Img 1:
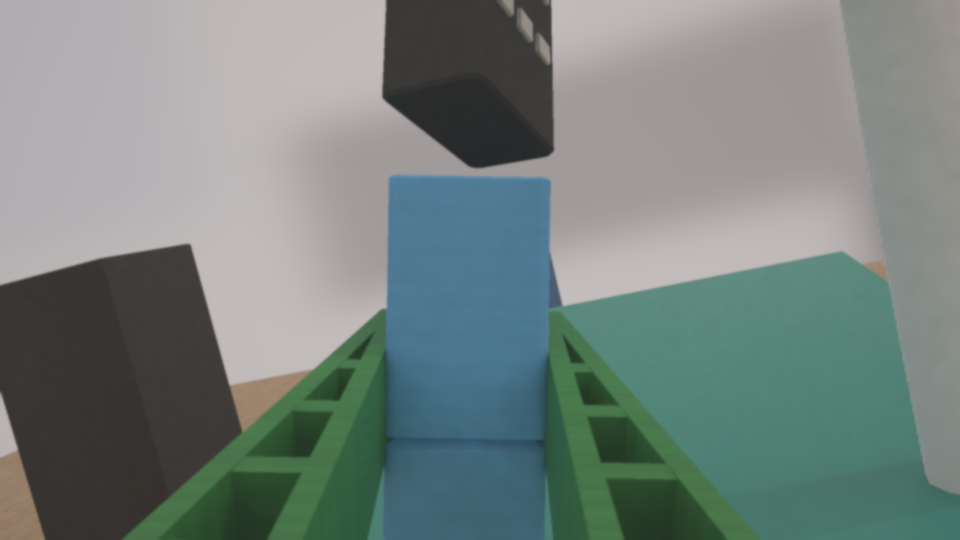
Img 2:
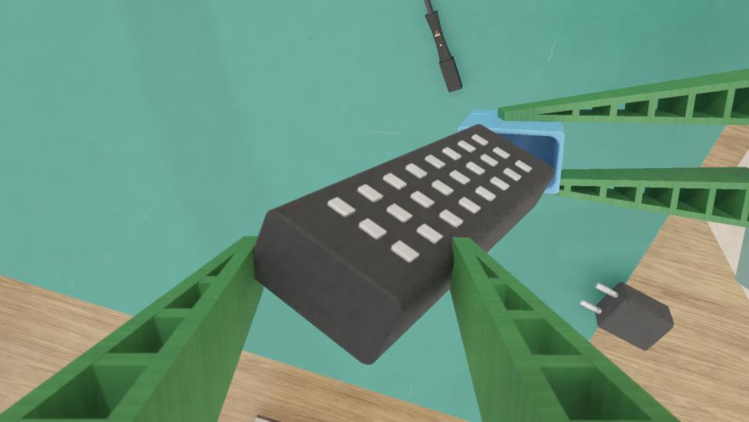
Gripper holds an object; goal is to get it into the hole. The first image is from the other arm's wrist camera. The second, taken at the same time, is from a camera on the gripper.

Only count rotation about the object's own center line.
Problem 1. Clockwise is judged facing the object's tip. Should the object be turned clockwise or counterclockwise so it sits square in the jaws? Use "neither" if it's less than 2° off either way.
Clockwise

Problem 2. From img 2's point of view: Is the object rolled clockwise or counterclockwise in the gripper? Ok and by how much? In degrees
24.5° clockwise
